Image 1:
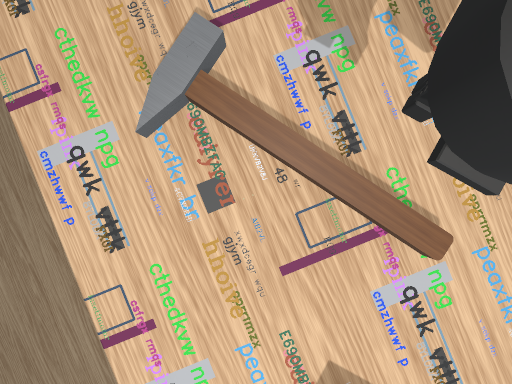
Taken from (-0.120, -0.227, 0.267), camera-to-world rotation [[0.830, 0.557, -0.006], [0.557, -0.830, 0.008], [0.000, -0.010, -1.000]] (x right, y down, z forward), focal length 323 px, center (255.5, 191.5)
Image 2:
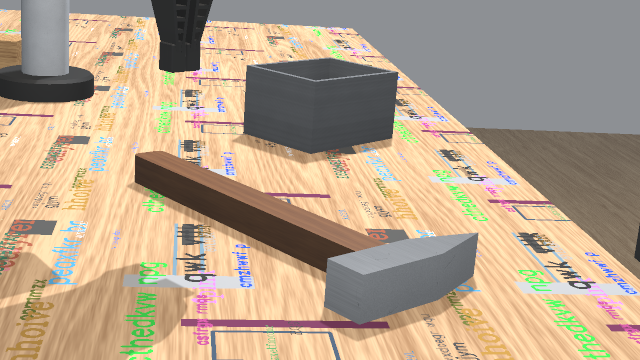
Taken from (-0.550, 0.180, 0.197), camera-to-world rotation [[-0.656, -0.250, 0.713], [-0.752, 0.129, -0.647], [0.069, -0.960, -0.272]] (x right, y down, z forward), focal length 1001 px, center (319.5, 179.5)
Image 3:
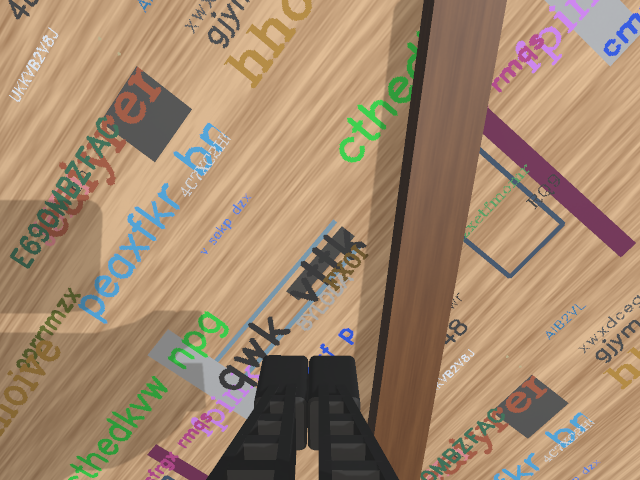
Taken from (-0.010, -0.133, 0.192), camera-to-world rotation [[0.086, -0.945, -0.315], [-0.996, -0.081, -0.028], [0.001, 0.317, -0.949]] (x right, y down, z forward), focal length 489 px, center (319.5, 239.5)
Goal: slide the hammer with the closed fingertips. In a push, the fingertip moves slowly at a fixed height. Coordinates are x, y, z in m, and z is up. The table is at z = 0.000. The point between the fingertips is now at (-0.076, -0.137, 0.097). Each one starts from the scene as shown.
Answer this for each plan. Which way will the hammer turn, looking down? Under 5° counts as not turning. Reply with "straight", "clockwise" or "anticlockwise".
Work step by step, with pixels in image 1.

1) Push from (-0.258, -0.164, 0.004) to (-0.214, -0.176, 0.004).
Center of mass: (201, 84)
Path: (158, 37) to (194, 79)
Looking along the push, its line passes 0.001 m right of the center of mass.
That leaves almost no lever to turn it.
Answer: straight

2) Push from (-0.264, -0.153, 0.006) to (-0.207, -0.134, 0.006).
Center of mass: (201, 84)
Path: (159, 22) to (231, 41)
Looking along the push, its line passes 0.043 m left of the center of mass.
Pushing on the left turns it clockwise.
Answer: clockwise

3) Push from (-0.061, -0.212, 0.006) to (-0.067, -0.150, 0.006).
Center of mass: (201, 84)
Path: (326, 220) to (362, 153)
Looking along the push, its line passes 0.140 m right of the center of mass.
Pushing on the right turns it counterclockwise.
Answer: anticlockwise

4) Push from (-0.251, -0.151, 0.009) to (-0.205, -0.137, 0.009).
Center of mass: (201, 84)
Path: (173, 26) to (231, 44)
Looking along the push, its line passes 0.040 m left of the center of mass.
Pushing on the left turns it clockwise.
Answer: clockwise

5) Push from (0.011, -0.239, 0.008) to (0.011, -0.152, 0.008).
Center of mass: (201, 84)
Path: (383, 299) to (442, 208)
Looking along the push, its line passes 0.216 m right of the center of mass.
Pushing on the right turns it counterclockwise.
Answer: anticlockwise

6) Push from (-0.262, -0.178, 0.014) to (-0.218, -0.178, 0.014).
Center of mass: (201, 84)
Path: (140, 44) to (187, 74)
The line of the push goes through the center of mass.
That leaves almost no lever to turn it.
Answer: straight

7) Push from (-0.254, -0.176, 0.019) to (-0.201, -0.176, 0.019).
Center of mass: (201, 84)
Path: (148, 44) to (205, 82)
Looking along the push, its line passes 0.002 m left of the center of mass.
That leaves almost no lever to turn it.
Answer: straight

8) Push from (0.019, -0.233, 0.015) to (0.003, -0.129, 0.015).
Center of mass: (201, 84)
Path: (399, 301) to (455, 178)
Looking along the push, its line passes 0.212 m right of the center of mass.
Pushing on the right turns it counterclockwise.
Answer: anticlockwise
